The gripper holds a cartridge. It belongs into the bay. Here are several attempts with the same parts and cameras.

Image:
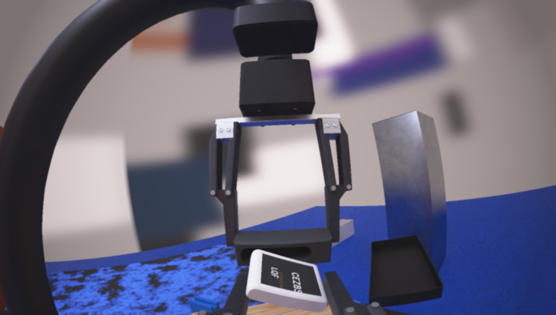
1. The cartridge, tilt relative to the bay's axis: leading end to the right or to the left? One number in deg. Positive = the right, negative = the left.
-2

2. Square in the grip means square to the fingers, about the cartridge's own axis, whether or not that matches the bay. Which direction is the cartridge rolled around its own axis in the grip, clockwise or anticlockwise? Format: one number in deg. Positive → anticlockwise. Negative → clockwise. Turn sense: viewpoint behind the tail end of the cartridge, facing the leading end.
-24

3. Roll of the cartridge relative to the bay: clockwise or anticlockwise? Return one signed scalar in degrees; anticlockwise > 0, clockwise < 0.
-24

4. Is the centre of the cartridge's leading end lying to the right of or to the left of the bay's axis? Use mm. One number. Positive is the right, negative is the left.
7.9

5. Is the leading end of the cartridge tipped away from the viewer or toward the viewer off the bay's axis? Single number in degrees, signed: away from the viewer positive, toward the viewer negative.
0

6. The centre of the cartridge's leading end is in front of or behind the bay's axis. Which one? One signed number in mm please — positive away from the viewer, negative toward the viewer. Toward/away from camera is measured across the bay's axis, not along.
4.0

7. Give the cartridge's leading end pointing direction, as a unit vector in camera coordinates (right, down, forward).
[-0.03, -0.14, 0.99]

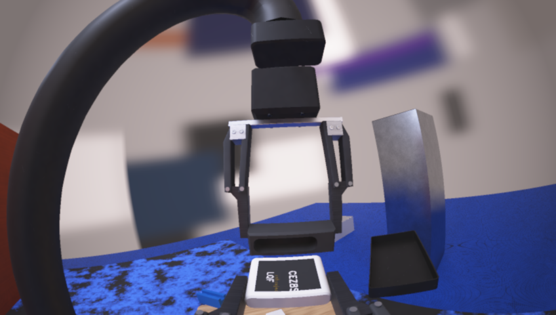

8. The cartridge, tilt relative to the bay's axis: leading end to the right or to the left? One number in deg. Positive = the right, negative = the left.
0

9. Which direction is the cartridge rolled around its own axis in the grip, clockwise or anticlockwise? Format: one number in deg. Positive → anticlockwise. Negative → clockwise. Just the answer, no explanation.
0

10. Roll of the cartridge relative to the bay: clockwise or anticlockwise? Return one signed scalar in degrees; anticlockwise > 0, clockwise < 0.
0

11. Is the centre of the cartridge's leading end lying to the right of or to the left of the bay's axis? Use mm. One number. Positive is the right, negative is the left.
0.0

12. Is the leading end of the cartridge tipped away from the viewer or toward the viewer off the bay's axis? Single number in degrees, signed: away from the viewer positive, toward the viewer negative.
0

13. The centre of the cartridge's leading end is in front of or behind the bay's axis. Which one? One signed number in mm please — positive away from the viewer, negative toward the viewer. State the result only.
0.0

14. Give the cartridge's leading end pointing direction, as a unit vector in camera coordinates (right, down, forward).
[0.00, -0.16, 0.99]

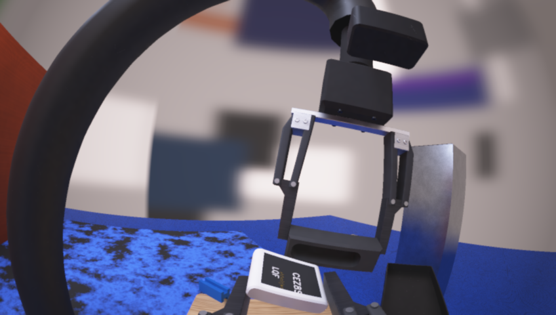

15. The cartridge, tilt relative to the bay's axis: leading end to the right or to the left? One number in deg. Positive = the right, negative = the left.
-9

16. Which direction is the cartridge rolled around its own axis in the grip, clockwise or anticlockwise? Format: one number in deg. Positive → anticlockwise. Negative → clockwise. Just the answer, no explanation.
-25

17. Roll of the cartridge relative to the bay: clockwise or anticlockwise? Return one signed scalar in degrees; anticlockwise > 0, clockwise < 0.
-13

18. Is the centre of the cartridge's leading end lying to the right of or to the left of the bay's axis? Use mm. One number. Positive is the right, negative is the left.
-33.9

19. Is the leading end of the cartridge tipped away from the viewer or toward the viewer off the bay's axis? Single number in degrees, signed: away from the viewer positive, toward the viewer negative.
-1

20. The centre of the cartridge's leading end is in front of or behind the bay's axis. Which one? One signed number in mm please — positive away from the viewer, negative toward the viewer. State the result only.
3.9

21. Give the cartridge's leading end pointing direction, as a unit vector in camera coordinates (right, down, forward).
[0.00, -0.16, 0.99]

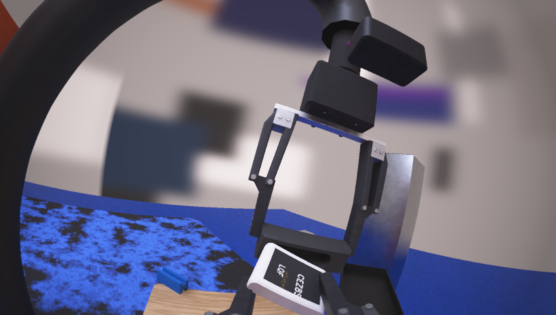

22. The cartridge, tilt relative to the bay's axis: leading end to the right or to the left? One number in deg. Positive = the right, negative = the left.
14

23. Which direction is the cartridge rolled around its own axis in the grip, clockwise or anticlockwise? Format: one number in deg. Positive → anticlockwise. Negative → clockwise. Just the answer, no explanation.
-32

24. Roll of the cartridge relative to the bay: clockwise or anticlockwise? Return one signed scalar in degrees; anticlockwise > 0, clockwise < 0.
-12

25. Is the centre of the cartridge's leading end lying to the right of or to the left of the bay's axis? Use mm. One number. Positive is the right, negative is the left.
-2.7

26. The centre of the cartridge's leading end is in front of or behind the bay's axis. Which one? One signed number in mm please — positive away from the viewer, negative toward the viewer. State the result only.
0.6

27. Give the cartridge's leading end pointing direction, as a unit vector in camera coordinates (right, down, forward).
[0.21, -0.20, 0.96]

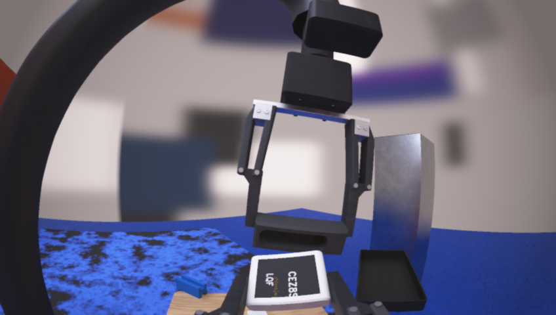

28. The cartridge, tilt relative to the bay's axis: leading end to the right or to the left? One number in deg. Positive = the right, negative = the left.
2

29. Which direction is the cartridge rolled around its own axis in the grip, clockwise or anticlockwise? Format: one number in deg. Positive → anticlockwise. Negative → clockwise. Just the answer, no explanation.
5

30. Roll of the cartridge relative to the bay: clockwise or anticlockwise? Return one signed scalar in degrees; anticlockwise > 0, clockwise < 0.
16

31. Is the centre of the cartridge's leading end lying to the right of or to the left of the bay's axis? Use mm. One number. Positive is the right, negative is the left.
-7.2

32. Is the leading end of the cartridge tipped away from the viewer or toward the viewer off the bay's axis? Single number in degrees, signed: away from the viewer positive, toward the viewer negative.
-14

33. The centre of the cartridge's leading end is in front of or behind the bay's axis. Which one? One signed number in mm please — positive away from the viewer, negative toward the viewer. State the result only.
6.1

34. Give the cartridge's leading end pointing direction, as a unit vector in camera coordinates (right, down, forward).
[0.01, -0.40, 0.92]

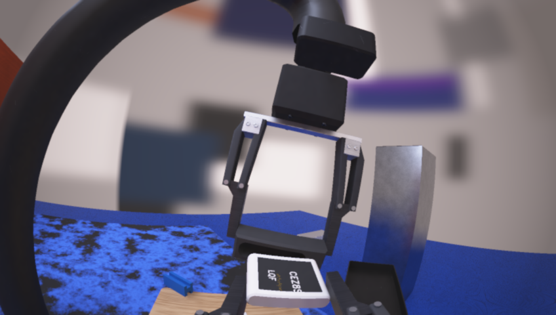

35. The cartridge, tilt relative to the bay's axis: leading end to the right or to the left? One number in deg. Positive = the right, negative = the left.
-7

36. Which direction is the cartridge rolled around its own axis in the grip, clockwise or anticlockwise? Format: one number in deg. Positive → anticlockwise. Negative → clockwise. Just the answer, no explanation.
-15

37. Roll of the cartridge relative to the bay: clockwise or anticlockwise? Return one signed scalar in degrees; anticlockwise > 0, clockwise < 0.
0

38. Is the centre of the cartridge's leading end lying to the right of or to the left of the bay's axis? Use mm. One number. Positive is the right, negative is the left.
9.4

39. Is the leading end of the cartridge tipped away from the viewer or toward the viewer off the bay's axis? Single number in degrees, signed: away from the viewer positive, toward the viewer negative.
-2

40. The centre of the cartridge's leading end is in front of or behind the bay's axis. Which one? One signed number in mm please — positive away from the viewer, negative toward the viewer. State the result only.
-2.8

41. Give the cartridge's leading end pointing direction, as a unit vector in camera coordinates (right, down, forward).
[-0.10, -0.19, 0.98]

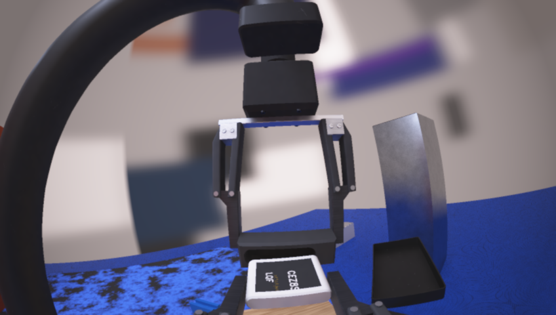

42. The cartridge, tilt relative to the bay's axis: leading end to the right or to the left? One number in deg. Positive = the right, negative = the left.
-4

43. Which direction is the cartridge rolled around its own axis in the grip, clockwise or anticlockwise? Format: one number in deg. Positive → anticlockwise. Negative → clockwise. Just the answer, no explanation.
0

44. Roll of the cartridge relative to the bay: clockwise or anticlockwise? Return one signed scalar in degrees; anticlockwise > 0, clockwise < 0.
0

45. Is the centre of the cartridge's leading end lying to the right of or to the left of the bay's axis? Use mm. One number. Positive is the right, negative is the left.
3.1

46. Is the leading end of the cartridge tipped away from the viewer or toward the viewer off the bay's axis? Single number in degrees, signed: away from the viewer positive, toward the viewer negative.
1

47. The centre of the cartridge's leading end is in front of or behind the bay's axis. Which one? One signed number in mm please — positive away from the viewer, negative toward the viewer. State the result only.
4.6

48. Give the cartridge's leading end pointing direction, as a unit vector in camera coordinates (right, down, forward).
[-0.07, -0.12, 0.99]

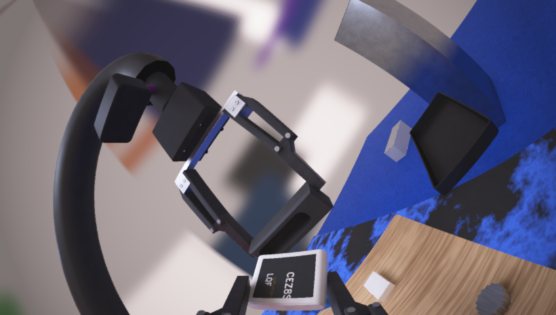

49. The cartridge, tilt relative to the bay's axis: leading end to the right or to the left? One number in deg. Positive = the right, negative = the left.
8

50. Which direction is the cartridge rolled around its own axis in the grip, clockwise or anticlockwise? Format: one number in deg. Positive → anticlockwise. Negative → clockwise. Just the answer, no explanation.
20

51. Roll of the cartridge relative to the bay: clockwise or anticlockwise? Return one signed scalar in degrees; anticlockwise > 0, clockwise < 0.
-31

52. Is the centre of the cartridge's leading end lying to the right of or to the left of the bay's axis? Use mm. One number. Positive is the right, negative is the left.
6.6

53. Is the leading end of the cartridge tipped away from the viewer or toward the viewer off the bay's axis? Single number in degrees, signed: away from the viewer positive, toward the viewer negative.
-16

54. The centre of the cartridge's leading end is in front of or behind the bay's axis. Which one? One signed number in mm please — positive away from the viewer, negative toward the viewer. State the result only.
6.8

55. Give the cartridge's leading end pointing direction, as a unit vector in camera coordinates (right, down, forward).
[0.17, -0.48, 0.86]
